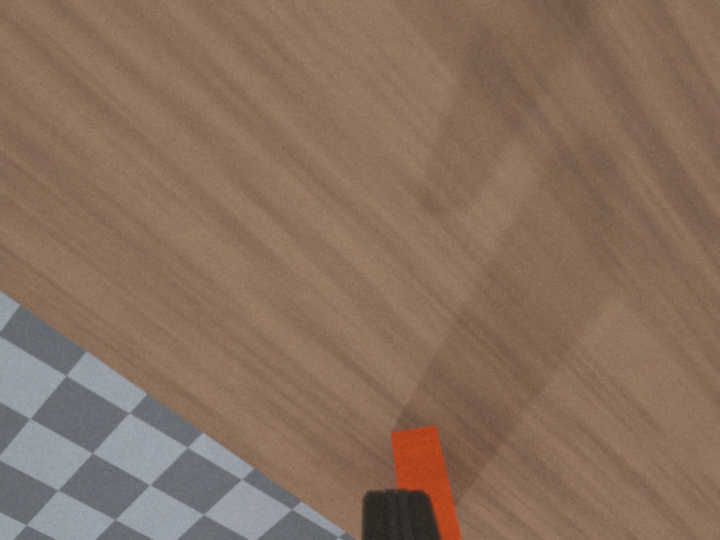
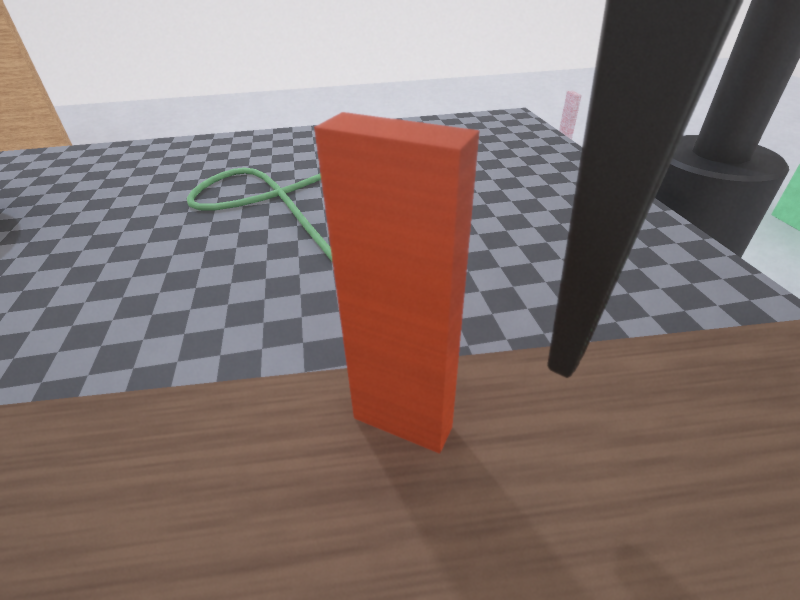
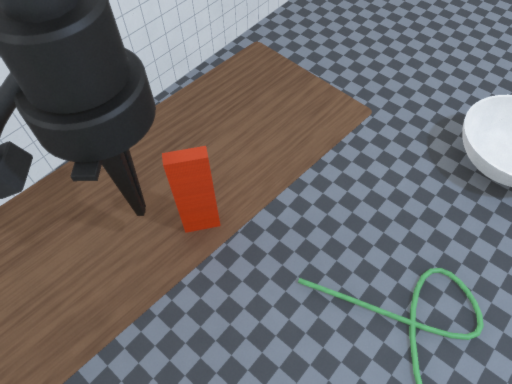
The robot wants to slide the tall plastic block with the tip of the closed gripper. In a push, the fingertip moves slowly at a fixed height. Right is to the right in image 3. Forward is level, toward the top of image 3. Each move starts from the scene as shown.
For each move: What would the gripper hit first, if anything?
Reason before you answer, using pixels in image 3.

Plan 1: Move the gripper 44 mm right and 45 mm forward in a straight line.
Path of the gripper's tip: (141, 211) to (191, 174)
Height above the table: 54 mm to 54 mm
After 33 mm, a finger hits the tall plastic block at (161, 153).
Answer: The tall plastic block

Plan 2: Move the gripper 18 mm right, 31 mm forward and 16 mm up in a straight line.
Path of the gripper's tip: (141, 211) to (160, 175)
Height above the table: 54 mm to 70 mm
Nothing is in the way.
Answer: Nothing

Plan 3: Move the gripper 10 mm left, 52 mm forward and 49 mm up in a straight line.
Path of the gripper's tip: (141, 211) to (126, 137)
Height above the table: 54 mm to 103 mm
Nothing is in the way.
Answer: Nothing

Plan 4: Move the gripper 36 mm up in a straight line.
Path of the gripper's tip: (141, 211) to (132, 190)
Height above the table: 54 mm to 90 mm
Nothing is in the way.
Answer: Nothing
